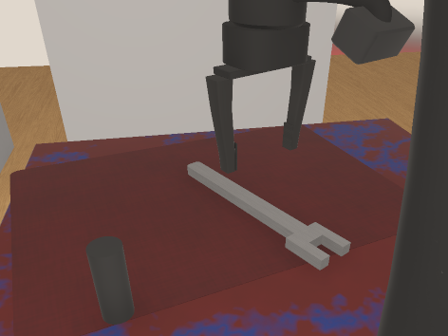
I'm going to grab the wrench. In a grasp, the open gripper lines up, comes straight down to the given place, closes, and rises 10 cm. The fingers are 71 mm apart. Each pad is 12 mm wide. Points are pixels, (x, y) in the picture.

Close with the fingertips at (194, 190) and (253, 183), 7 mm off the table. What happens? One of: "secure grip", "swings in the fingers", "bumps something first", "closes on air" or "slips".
swings in the fingers
